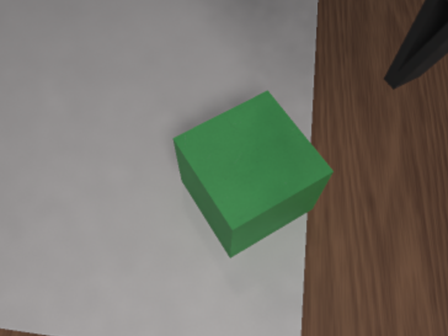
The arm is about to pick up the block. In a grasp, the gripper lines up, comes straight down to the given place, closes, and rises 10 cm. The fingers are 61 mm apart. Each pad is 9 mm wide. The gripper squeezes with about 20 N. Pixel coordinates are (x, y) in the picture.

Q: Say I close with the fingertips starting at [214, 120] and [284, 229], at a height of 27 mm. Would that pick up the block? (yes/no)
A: yes
